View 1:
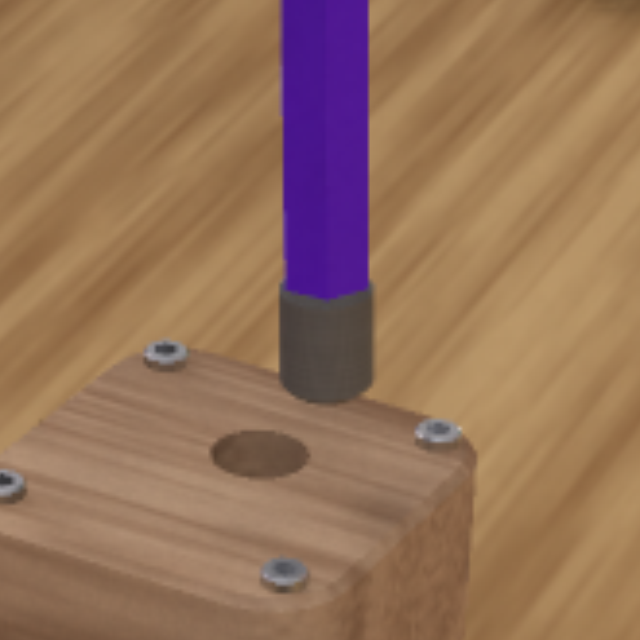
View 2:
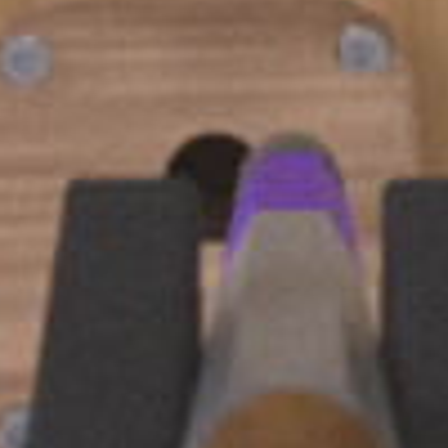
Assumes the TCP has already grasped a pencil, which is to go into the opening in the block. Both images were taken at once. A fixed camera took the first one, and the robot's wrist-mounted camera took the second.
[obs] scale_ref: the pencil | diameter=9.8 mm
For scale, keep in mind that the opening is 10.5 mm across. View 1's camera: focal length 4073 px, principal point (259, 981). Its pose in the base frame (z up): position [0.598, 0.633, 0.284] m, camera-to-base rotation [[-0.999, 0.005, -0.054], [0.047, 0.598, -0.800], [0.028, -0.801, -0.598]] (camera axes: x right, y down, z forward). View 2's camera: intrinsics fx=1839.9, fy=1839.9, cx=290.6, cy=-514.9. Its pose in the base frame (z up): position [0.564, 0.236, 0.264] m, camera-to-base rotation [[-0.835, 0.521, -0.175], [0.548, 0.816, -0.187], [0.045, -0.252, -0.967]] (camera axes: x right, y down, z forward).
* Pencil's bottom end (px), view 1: (326, 387)
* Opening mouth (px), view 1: (260, 454)
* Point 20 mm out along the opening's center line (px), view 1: (265, 283)
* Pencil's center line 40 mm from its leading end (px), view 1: (324, 22)
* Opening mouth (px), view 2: (214, 187)
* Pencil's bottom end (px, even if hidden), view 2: (291, 186)
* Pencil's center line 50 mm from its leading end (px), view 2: (291, 280)
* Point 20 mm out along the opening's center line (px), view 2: (216, 214)
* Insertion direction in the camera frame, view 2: [-0.05, 0.25, 0.97]
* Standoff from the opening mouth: 9.6 mm
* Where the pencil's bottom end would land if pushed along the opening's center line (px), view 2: (286, 174)
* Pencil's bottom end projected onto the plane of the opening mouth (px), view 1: (323, 468)

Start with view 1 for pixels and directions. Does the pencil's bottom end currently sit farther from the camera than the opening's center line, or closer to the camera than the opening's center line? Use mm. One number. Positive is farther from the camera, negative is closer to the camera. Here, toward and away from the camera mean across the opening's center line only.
-2.4

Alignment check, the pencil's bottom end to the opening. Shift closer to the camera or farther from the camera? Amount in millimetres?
Farther, 2.4 mm

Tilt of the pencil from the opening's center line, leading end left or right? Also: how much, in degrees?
Right, 2.5°

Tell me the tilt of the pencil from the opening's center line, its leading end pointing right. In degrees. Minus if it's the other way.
2.5
